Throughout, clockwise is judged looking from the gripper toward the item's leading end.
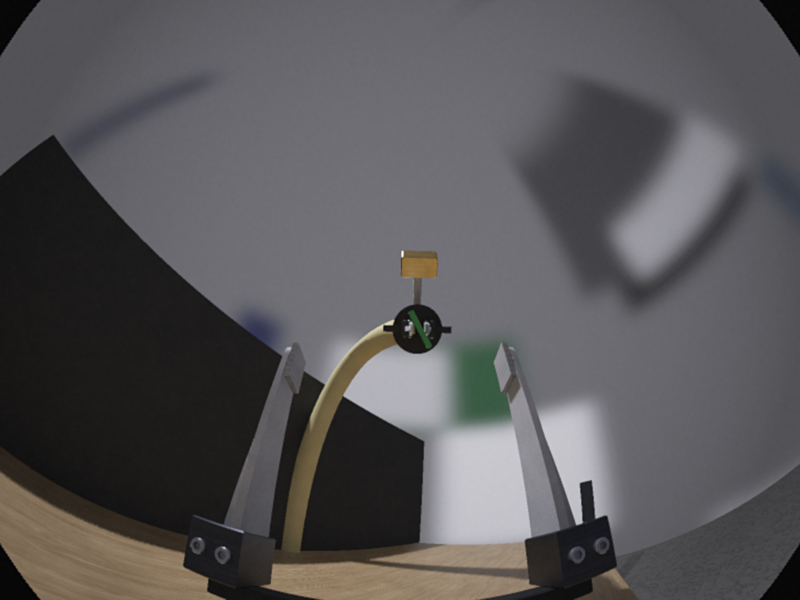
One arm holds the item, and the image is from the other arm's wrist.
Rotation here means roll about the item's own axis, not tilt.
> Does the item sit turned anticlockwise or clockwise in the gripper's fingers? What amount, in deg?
Clockwise, 29 degrees

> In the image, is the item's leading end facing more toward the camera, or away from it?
Toward
